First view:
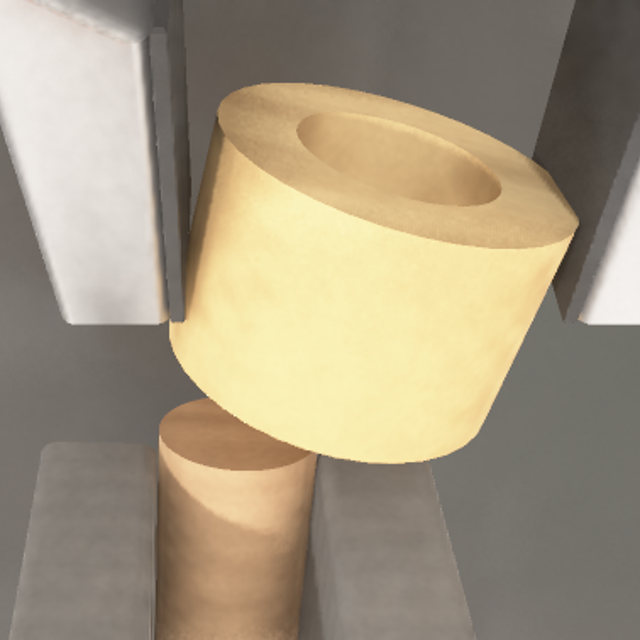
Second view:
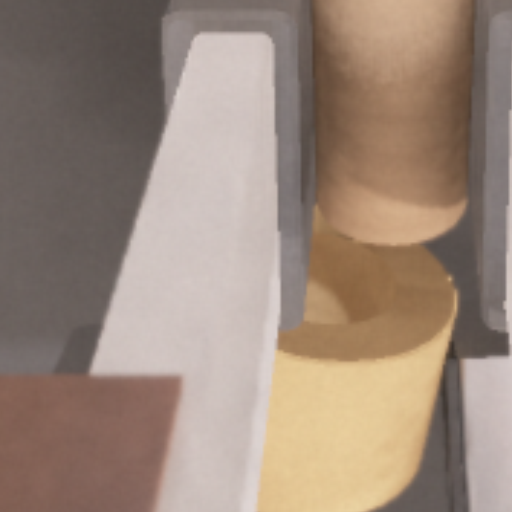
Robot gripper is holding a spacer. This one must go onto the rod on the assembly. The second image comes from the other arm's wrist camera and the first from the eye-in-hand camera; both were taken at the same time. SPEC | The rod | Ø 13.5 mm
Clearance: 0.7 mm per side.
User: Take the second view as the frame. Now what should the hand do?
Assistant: Swing the spacer's tail end 10 deg to the right and 9 deg further from the camera, pivoting on its leading end. Move the spacer 6.6 mm to the right and 2.0 mm further from the camera. Then slide it straight on.
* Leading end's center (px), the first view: [328, 359]
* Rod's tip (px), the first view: [238, 431]
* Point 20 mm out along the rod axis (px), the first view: [253, 195]
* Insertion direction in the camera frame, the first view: [-0.05, 0.89, 0.46]
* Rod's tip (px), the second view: [391, 194]
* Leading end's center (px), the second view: [318, 275]
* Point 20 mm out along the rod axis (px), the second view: [389, 355]
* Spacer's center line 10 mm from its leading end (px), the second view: [300, 364]
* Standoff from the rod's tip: 7.7 mm
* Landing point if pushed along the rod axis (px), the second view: [316, 210]
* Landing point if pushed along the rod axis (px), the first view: [319, 445]
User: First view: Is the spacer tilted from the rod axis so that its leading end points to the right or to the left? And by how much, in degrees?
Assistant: Left, 11 deg
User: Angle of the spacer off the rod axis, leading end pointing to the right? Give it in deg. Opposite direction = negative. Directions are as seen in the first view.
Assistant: -11
